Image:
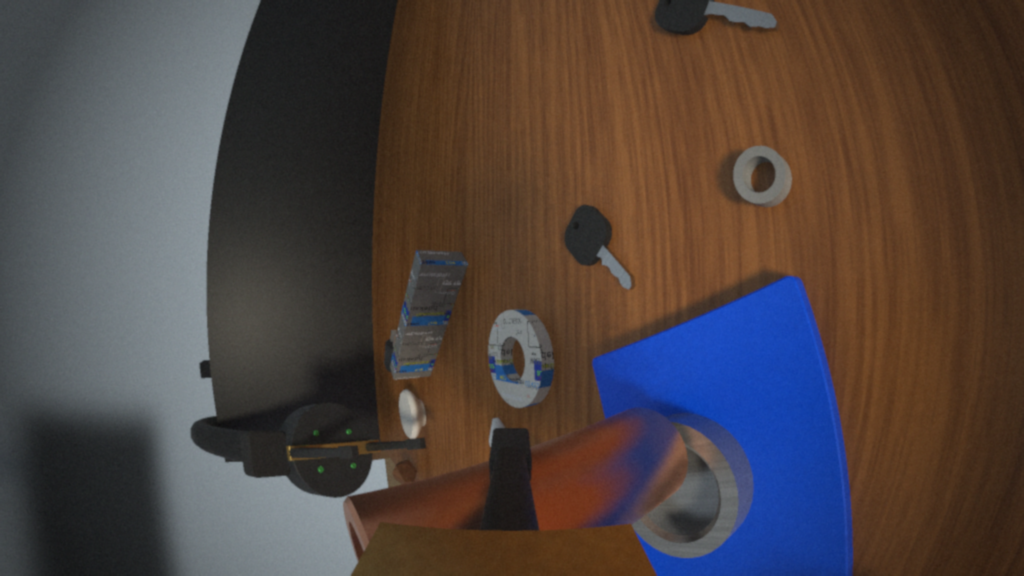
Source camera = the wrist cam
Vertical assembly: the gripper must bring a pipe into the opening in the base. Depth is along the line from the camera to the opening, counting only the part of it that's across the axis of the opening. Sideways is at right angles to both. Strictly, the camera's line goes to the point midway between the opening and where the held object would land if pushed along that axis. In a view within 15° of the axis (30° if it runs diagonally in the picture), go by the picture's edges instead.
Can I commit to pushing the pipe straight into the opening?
No. Swing the pipe's tail end 4° toward the top of the picture, pivoting on its leading end. Move the pipe 16 mm toward the bottom of the picture. Then push it straight in.

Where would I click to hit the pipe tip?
(644, 455)

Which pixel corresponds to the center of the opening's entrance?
(670, 493)

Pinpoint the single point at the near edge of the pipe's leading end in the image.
(678, 432)

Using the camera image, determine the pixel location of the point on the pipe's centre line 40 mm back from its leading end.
(553, 502)

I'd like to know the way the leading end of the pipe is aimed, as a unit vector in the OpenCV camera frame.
[0.82, -0.04, 0.58]

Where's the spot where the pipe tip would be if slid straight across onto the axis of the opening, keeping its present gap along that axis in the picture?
(666, 496)

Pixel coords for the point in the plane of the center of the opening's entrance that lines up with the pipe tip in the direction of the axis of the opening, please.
(649, 452)
